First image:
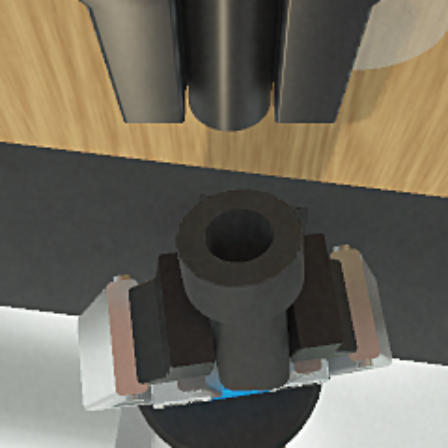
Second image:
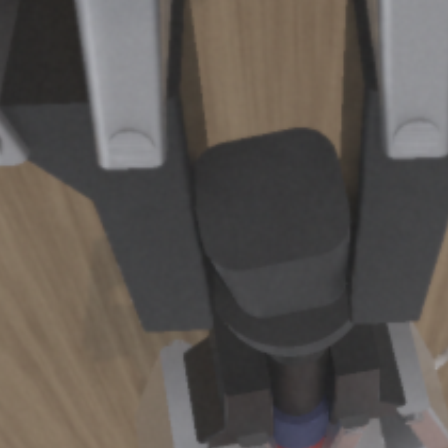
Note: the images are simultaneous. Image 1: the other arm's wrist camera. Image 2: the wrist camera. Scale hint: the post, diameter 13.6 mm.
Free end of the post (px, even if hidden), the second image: (296, 332)
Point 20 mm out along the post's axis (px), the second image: (296, 292)
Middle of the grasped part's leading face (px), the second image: (290, 279)
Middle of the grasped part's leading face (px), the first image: (239, 234)
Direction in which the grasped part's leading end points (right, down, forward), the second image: [0.04, 0.12, 0.99]

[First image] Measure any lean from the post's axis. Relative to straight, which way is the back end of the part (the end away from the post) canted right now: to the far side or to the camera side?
Camera side

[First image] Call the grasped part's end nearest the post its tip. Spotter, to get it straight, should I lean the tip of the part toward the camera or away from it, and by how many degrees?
Toward the camera, 12.4°
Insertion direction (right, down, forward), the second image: [0.00, 0.34, 0.94]
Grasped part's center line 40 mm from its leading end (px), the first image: (252, 346)
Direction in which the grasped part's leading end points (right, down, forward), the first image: [-0.09, -0.73, -0.68]

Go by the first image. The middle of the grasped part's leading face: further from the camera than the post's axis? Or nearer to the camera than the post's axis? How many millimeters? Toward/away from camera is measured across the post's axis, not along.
Nearer, 4.8 mm

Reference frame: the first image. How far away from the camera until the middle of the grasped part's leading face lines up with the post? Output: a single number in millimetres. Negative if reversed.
4.8
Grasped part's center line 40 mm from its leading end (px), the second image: (273, 213)
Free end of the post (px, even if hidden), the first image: (229, 103)

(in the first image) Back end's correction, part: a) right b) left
b

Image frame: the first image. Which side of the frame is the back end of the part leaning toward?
Right
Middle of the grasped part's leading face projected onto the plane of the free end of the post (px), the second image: (291, 355)
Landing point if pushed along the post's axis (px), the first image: (241, 127)

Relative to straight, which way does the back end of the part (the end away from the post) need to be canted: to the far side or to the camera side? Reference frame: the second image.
Far side
